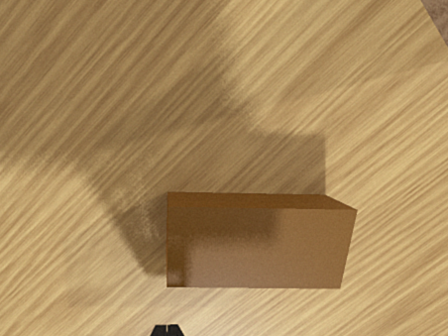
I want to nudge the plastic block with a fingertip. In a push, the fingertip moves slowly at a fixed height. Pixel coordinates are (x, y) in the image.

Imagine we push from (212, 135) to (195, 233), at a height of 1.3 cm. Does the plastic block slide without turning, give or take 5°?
No
